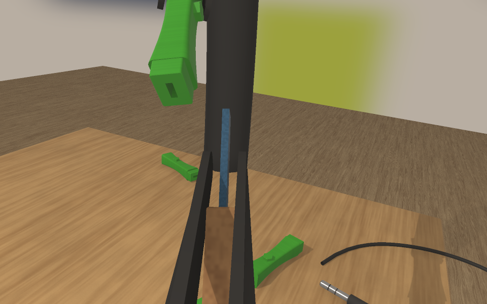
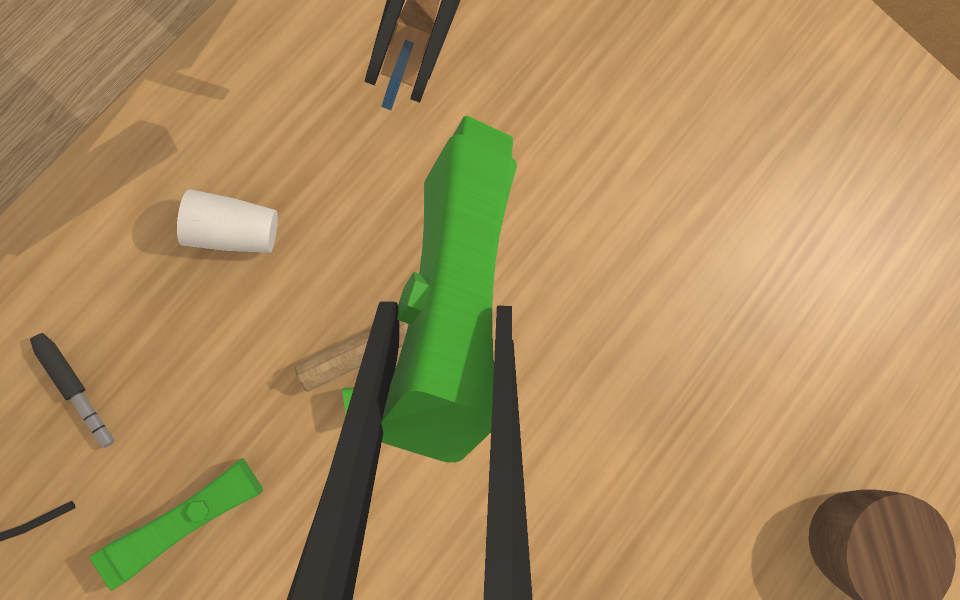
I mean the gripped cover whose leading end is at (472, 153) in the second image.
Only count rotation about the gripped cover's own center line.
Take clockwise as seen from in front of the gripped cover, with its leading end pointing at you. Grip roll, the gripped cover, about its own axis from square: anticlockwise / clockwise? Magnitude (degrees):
Anticlockwise, 26 deg

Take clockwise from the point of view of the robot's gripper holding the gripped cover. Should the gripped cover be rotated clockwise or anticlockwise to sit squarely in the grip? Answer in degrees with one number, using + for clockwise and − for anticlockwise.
-26

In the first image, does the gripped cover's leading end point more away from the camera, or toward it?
Toward

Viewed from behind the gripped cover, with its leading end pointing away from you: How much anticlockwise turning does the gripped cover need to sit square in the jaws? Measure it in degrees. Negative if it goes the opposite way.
26
